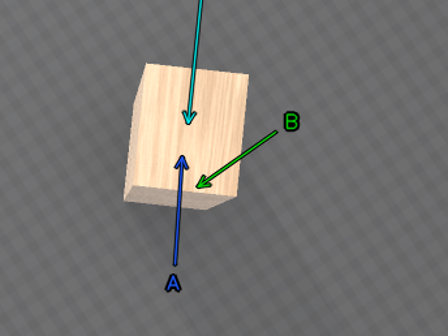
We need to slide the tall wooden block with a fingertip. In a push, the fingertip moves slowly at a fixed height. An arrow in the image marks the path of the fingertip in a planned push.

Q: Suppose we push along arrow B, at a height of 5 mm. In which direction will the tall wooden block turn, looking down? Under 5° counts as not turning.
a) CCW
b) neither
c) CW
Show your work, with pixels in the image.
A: The push goes from [275, 132] to [198, 186].
In the image, it goes mostly left.
The center of mass is at [179, 144]. Projected to the push's height, it's at [170, 155].
The push's line passes below the center of mass.
Pushing left, below the center of mass, turns it clockwise.
Answer: c
